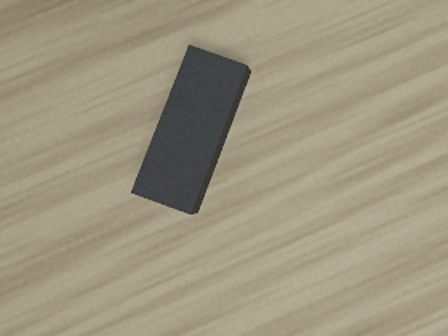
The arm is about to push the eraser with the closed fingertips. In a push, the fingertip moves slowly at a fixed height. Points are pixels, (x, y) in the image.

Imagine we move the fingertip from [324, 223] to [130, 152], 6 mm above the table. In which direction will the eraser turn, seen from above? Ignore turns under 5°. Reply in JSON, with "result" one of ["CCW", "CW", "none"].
{"result": "CW"}
